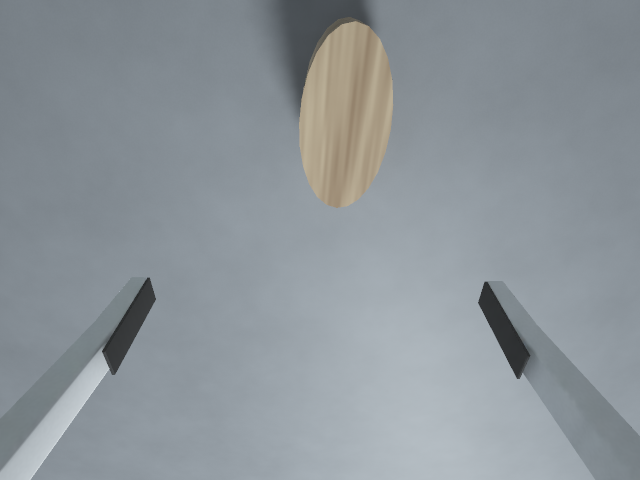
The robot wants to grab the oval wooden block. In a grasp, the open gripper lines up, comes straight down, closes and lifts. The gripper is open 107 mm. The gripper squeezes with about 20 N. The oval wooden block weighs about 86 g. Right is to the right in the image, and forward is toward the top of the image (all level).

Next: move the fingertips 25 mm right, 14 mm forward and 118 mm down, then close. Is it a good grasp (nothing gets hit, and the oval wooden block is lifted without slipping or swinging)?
Yes

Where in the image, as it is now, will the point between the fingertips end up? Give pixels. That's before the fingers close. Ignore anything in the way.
(362, 135)

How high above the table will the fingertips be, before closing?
20 mm
